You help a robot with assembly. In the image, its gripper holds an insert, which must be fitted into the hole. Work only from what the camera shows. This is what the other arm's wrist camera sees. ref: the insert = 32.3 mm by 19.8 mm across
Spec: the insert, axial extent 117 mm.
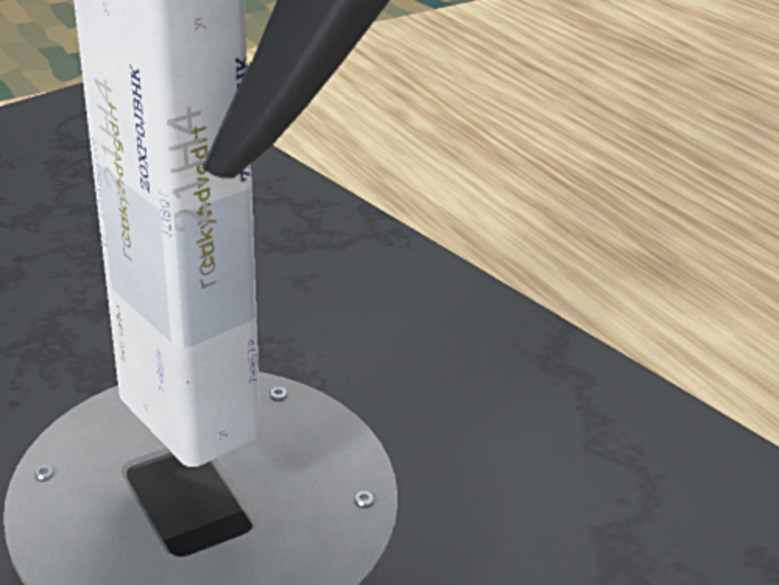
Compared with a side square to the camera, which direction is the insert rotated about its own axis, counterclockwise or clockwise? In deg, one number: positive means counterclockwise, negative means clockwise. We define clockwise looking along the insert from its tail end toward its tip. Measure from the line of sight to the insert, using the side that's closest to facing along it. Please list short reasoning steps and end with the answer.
Across its tip, its midline runs from (150, 430) to (224, 395)
Square to the camera, that would run from (144, 416) to (232, 408)
So it's rolled about 29° counterclockwise
Answer: 29

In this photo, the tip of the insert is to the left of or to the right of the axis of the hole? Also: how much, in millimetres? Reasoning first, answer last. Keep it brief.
Tip at (188, 412), hole at (187, 494)
Gap along the axis ≈ 23.7 mm
Pushed straight in, it lands at (194, 490)
Its miss has a component of 7.3 px right
Scale that way ≈ 4.26 px/mm
Offset = 7.3 / 4.26 = 1.7 mm
Answer: 1.7 mm right

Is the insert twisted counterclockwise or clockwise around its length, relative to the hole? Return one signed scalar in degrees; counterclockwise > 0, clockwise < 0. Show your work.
Across its tip, its midline runs from (150, 430) to (224, 395)
Matched to the hole, that would run from (147, 426) to (228, 399)
So it's rolled about 9° counterclockwise
Answer: 9

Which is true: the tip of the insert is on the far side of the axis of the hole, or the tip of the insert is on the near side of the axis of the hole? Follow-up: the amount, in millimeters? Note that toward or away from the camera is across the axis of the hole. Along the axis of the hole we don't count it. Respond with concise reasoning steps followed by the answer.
Tip at (188, 412), hole at (187, 494)
Gap along the axis ≈ 23.7 mm
Pushed straight in, it lands at (194, 490)
Its miss has a component of 3.5 px to the far side
Scale that way ≈ 2.99 px/mm
Offset = 3.5 / 2.99 = 1.2 mm
Answer: 1.2 mm to the far side
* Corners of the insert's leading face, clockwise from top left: (115, 393), (187, 361), (265, 433), (189, 470)
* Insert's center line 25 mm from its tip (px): (181, 321)
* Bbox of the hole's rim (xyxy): [121, 439, 258, 557]
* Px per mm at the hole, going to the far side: 3.0
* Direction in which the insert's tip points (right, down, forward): [0.03, 0.86, 0.52]
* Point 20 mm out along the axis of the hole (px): (182, 429)
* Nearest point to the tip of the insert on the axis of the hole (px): (181, 416)
